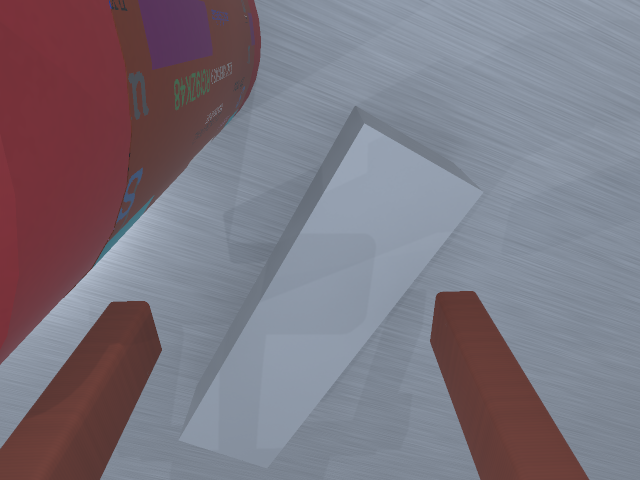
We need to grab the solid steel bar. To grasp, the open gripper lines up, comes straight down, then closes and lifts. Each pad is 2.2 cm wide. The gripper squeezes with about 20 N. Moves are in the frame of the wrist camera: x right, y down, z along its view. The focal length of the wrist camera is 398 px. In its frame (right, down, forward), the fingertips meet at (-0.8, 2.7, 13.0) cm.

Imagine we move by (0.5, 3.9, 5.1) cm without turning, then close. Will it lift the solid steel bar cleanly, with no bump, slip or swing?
No.

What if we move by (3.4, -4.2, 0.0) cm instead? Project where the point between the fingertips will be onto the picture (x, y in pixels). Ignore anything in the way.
(398, 194)

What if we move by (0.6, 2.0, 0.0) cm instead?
(313, 384)

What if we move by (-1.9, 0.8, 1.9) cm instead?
(247, 333)

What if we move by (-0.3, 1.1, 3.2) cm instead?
(291, 334)

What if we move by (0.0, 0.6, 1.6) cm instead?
(296, 328)
